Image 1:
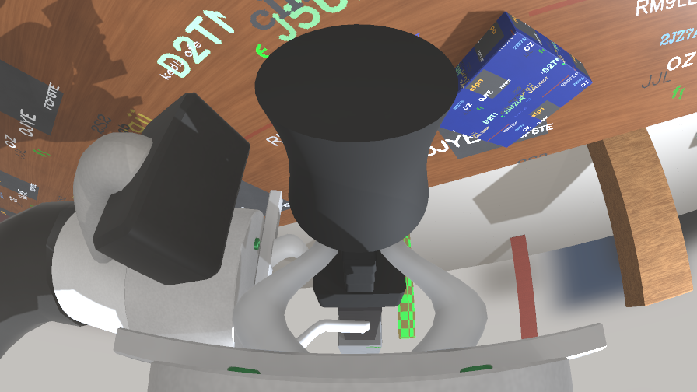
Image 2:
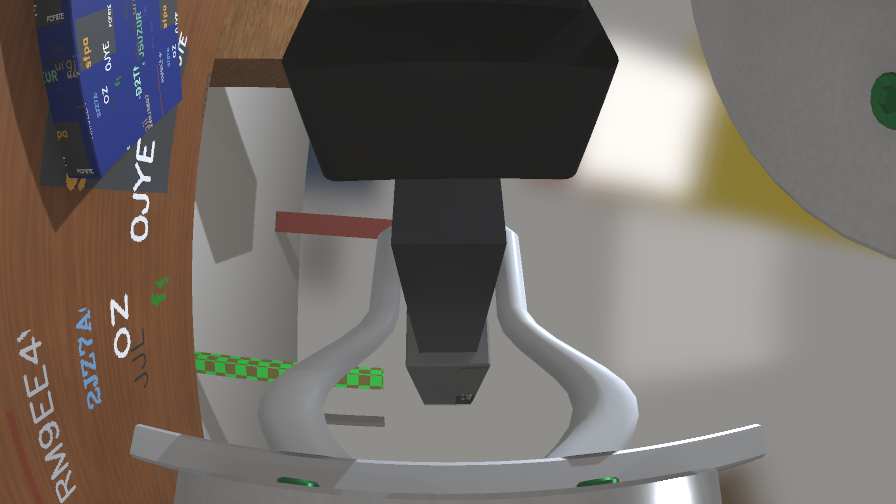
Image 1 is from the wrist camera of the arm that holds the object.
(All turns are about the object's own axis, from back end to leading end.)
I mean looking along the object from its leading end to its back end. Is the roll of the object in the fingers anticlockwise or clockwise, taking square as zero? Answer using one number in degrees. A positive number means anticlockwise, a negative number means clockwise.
0.0
